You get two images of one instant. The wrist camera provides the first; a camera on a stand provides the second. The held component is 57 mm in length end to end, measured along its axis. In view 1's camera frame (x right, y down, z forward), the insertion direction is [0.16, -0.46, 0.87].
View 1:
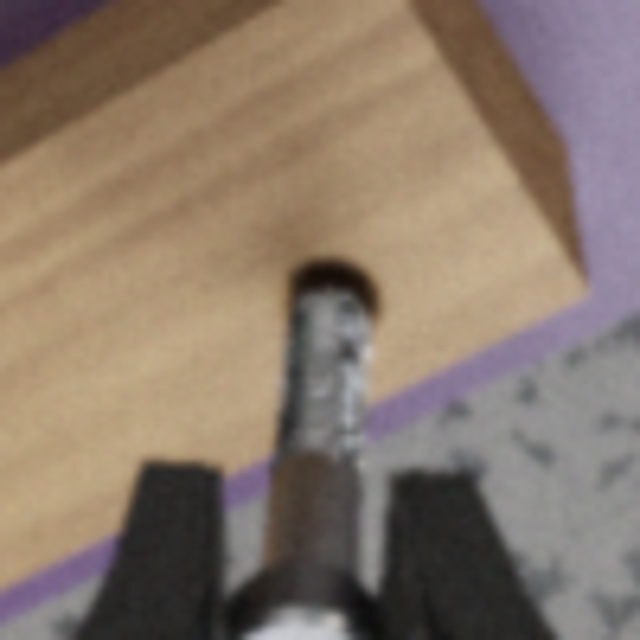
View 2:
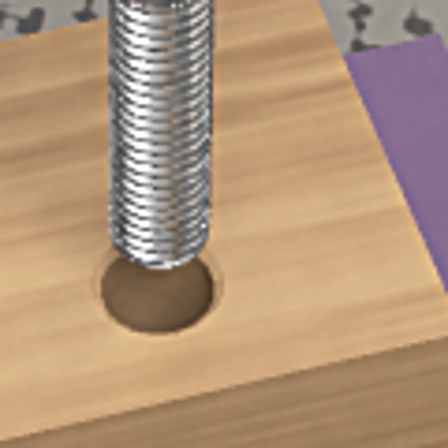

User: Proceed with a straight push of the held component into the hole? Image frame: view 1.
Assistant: Yes. It's lined up and straight, so slide it straight in.
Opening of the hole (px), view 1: [330, 304]
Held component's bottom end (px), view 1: [328, 327]
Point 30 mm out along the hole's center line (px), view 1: [318, 461]
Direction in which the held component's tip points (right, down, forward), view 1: [0.16, -0.46, 0.87]
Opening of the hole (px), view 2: [157, 283]
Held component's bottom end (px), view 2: [159, 232]
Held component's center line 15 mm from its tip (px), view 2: [160, 103]
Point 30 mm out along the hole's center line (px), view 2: [160, 24]
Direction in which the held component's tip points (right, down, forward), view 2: [0.01, 0.64, 0.77]
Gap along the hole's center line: 5.8 mm
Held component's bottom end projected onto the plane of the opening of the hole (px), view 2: [159, 279]
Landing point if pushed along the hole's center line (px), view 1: [330, 300]
